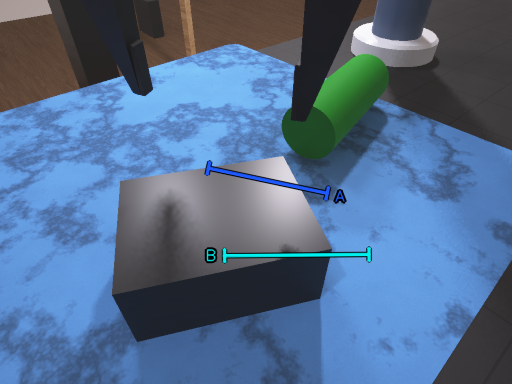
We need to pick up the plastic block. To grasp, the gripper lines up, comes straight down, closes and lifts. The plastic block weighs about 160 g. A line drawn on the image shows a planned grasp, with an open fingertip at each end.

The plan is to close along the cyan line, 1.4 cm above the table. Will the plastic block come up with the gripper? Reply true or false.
false
